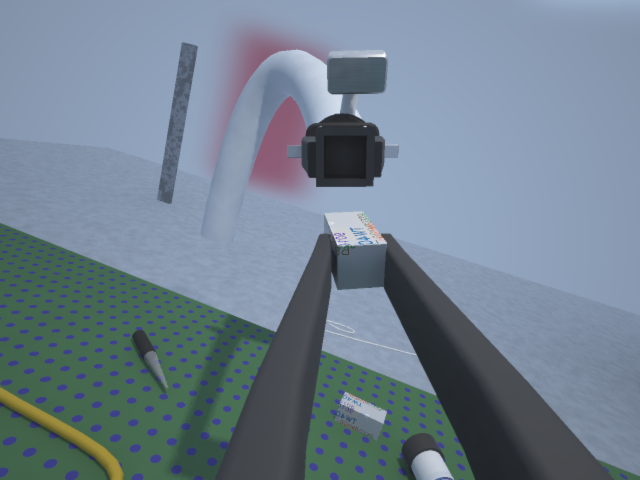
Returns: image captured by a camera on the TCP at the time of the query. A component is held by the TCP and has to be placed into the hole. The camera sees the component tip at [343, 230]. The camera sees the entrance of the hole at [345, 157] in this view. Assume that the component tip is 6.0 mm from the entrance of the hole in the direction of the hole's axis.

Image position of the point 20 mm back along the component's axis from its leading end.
[351, 247]
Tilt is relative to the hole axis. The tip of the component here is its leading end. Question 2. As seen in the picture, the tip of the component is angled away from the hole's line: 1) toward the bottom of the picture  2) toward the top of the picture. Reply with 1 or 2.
2
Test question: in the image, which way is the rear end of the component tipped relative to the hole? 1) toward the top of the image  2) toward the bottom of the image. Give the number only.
2
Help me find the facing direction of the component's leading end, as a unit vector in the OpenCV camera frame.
[-0.12, -0.37, 0.92]
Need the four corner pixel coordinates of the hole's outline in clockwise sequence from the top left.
[323, 135], [366, 135], [365, 178], [324, 178]
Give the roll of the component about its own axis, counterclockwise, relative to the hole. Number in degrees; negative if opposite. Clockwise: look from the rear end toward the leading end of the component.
0
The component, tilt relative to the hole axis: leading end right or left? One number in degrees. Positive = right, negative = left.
-9
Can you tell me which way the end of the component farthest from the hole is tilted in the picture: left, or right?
Right
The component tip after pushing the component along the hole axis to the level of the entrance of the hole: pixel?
[343, 227]
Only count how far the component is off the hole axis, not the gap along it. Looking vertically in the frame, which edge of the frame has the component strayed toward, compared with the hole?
The bottom edge
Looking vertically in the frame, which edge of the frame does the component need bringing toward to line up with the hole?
The top edge
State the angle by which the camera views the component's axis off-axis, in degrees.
23
